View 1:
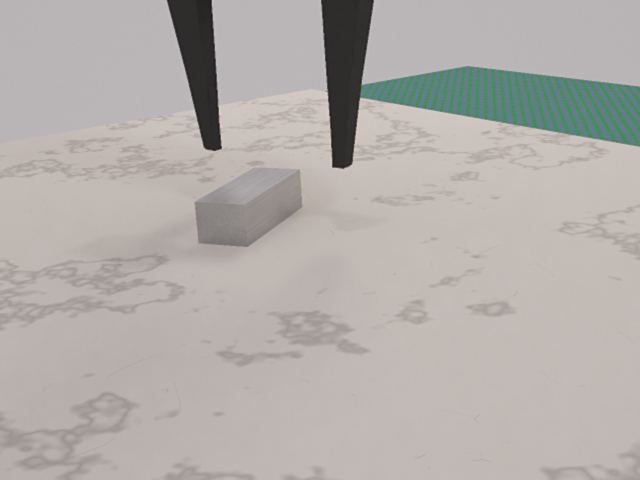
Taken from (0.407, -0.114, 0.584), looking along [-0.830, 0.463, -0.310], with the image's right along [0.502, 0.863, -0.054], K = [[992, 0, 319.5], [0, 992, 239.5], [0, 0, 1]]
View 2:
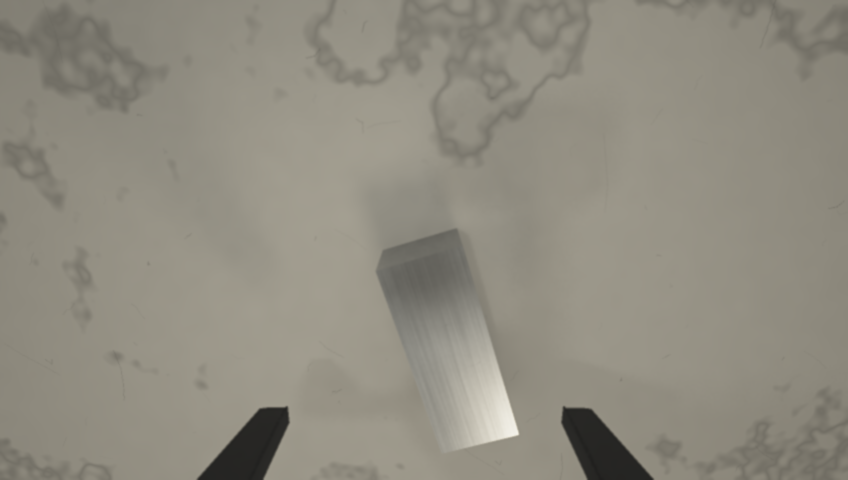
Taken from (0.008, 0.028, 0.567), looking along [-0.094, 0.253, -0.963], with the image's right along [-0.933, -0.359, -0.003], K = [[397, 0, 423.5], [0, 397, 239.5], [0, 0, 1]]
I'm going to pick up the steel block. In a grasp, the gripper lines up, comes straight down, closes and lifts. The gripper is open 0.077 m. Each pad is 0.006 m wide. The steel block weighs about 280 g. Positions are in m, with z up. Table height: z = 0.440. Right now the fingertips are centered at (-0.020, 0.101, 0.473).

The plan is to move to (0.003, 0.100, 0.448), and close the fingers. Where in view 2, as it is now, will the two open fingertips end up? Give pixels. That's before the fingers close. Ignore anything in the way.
(249, 340) and (478, 341)

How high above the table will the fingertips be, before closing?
0.008 m

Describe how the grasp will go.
A finger hits the steel block on the way in.

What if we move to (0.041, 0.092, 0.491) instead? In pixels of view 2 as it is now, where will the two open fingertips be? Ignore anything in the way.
(4, 355) and (357, 356)

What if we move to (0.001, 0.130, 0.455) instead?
(225, 426) and (452, 427)
